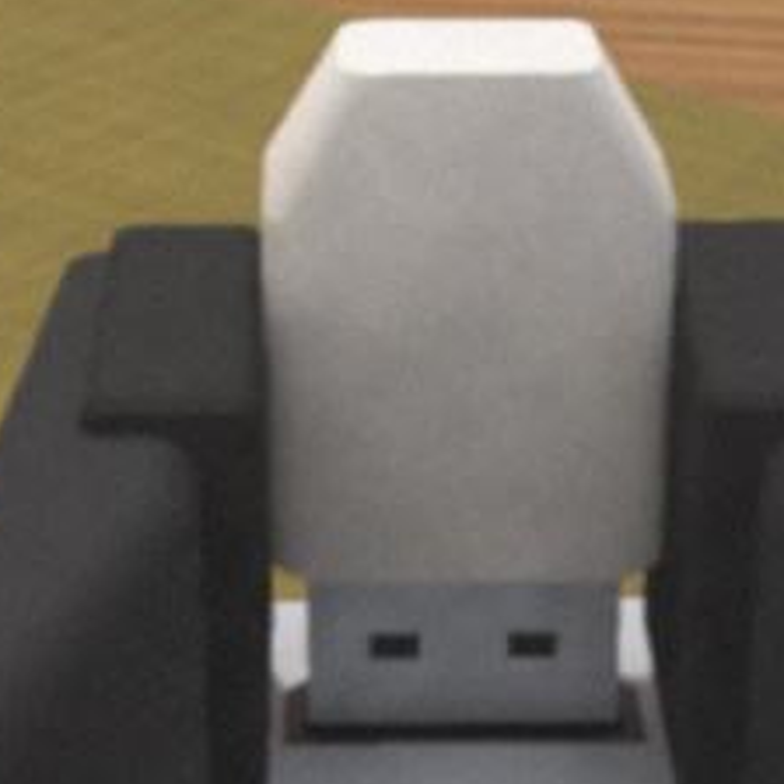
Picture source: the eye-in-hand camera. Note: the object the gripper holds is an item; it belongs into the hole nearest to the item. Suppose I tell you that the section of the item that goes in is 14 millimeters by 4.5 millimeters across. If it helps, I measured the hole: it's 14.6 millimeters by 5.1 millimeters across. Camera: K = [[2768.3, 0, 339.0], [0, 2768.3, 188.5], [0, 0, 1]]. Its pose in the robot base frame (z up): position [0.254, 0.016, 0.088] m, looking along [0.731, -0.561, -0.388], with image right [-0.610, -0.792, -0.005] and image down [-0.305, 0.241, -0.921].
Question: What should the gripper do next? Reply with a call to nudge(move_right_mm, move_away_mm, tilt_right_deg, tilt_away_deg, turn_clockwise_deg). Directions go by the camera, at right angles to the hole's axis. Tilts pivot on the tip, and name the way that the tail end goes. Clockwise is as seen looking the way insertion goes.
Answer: nudge(0.1, 0.1, 0, 0, 0)
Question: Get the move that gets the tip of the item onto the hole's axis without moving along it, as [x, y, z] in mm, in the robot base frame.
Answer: [0.0, -0.1, 0.0]
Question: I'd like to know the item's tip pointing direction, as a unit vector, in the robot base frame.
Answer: [0.00, 0.00, -1.00]
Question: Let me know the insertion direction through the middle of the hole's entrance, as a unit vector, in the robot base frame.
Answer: [0.00, 0.00, -1.00]
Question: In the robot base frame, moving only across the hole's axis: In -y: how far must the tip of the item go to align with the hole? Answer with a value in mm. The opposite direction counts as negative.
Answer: +0.1
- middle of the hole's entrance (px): (461, 701)
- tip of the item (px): (460, 698)
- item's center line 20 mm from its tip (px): (464, 305)
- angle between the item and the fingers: 90.0°
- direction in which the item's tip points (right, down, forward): [0.01, 0.92, 0.39]
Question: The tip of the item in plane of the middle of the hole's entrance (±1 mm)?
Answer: yes
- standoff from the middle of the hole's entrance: 0.2 mm
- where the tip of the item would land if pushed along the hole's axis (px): (460, 701)
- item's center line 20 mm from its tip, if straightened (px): (465, 305)
